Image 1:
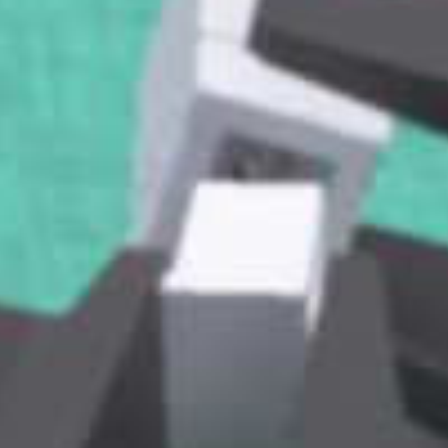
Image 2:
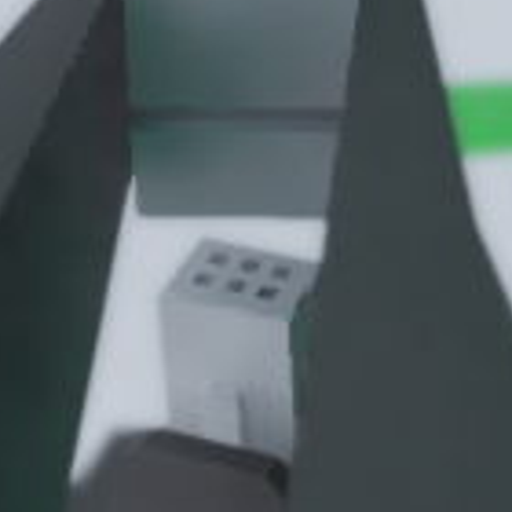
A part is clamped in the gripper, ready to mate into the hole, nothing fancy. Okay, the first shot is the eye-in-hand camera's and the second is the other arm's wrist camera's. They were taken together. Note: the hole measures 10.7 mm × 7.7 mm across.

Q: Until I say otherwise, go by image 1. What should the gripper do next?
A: Tilt the part's back end 6° right, pivoting on its leading end. Roll it 19° clockwise, as seen from its back end. Move the part 1.4 mm farther from the camera. Then slide it straight in.
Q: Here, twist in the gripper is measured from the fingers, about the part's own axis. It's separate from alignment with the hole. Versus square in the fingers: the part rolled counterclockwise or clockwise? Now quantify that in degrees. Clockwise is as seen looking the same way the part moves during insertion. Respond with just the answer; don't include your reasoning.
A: 0°
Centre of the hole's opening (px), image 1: [256, 216]
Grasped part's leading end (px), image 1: [261, 259]
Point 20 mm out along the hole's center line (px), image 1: [257, 376]
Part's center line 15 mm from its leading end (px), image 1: [236, 381]
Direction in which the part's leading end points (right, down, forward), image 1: [0.03, -0.45, 0.89]
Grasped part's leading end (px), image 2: [242, 275]
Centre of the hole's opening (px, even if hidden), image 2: [259, 176]
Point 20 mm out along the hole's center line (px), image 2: [266, 411]
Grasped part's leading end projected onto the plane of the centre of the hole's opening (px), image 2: [239, 175]
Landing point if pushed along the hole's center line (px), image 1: [261, 197]
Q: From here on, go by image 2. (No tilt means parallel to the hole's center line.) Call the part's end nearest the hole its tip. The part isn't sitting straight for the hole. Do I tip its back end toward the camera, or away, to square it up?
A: Toward
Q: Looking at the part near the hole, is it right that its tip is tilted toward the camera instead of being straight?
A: Yes
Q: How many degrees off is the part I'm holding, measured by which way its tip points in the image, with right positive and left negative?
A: -2°
